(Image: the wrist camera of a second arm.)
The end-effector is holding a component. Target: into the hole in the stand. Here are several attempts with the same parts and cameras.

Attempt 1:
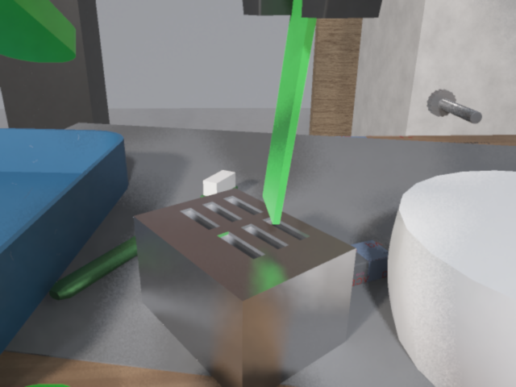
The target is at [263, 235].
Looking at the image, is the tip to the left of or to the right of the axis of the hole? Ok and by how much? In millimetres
Right, 2.0 mm
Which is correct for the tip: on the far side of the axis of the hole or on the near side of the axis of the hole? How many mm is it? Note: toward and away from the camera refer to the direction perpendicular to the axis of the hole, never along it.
Far side, 0.8 mm
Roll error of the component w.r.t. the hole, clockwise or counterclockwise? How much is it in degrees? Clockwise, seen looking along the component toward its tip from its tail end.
Clockwise, 28.3 deg
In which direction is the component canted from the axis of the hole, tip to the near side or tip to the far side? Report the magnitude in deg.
Far side, 7.8 deg
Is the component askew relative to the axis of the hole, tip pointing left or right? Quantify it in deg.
Left, 6.5 deg
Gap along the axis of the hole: 9.0 mm

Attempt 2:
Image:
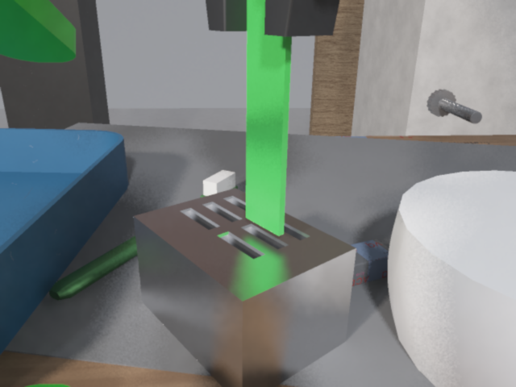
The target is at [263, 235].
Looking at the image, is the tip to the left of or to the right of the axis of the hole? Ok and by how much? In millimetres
0.0 mm
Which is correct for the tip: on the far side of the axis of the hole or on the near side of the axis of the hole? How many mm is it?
0.0 mm
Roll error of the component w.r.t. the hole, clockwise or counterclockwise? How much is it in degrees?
0.0 deg
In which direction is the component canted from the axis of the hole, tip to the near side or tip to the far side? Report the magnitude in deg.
0.0 deg
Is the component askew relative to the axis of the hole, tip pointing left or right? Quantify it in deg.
0.0 deg
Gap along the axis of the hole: 3.7 mm

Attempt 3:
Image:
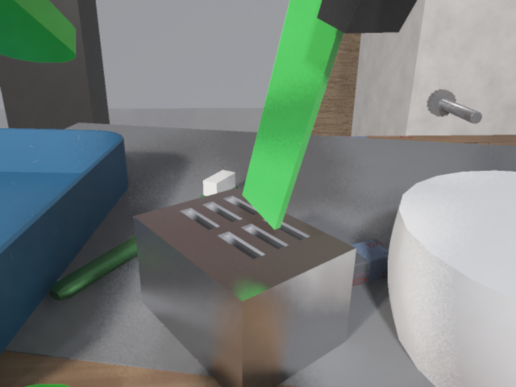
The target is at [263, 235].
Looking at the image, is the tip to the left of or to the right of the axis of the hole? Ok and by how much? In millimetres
Left, 1.2 mm
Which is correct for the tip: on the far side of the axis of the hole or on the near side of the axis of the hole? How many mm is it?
Near side, 10.9 mm
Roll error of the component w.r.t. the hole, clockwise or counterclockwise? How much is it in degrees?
Clockwise, 2.2 deg
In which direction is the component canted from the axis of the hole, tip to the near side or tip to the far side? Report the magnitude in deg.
Far side, 14.3 deg
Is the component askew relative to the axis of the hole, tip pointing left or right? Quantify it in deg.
Left, 11.6 deg
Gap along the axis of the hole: 13.9 mm

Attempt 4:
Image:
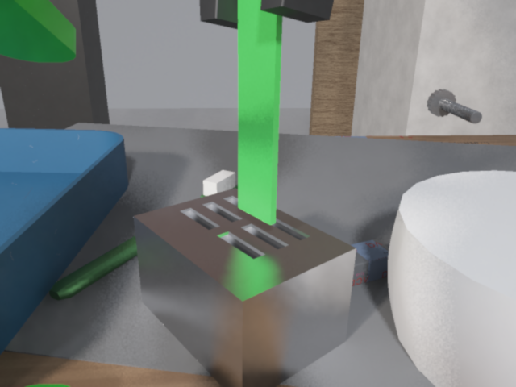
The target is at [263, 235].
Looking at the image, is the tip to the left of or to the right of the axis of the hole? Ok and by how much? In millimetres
Left, 2.6 mm
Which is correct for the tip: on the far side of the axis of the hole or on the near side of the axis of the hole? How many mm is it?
Far side, 1.5 mm
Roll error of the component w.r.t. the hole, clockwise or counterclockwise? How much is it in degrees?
Counterclockwise, 0.2 deg
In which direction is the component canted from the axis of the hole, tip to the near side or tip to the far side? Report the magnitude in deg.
0.0 deg
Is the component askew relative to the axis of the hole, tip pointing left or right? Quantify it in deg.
0.0 deg
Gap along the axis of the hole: 6.5 mm

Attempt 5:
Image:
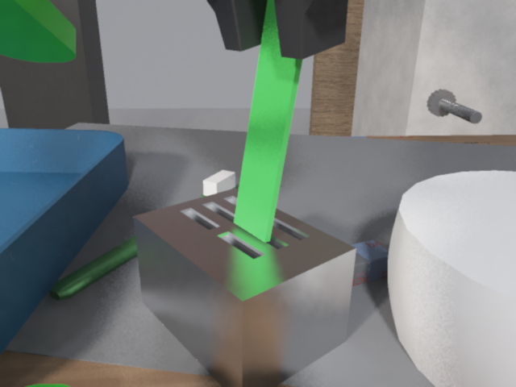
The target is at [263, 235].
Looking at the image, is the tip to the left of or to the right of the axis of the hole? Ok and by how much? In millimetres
Left, 4.2 mm
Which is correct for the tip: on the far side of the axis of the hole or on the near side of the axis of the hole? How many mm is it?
Far side, 1.6 mm
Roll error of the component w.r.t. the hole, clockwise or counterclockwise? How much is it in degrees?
0.0 deg
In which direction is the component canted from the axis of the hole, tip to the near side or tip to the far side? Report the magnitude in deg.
Near side, 4.4 deg
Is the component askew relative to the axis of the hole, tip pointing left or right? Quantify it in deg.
Left, 8.0 deg
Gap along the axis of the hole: 0.5 mm

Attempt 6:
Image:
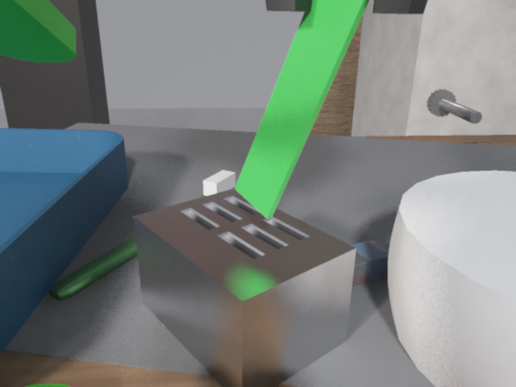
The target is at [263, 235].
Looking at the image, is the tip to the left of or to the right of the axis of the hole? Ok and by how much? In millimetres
Left, 3.8 mm
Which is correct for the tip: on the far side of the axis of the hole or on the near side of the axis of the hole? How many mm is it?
Near side, 2.6 mm
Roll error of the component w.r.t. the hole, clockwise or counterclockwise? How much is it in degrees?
Counterclockwise, 2.0 deg
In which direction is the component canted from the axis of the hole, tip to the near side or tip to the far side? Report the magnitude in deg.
Far side, 3.6 deg
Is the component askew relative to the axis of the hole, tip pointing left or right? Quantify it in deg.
Left, 19.9 deg
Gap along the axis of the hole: 12.7 mm
